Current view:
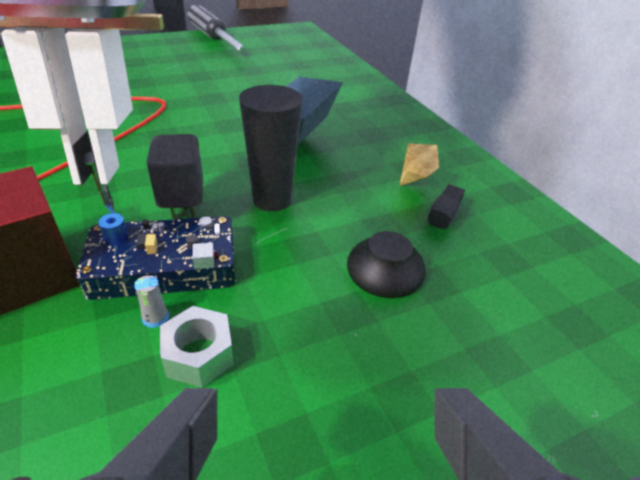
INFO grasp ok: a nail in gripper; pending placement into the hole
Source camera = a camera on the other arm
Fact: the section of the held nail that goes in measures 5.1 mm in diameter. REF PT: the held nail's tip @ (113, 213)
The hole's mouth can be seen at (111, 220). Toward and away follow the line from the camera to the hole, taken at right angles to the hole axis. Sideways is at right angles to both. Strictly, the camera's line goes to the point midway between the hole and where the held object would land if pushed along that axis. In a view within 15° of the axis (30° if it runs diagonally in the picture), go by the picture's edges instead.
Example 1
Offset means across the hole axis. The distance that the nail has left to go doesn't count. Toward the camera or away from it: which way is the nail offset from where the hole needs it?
Away

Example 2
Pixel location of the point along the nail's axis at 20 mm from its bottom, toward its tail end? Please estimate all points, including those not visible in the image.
(101, 184)

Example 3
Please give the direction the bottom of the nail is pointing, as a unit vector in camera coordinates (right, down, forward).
[0.00, 0.74, 0.67]

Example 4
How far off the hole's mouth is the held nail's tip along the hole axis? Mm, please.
3 mm

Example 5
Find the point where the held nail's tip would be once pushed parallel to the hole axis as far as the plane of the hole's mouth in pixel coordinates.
(114, 218)

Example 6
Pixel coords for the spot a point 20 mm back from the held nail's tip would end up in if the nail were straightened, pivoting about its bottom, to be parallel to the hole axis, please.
(104, 184)

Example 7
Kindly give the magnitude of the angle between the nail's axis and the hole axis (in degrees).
4
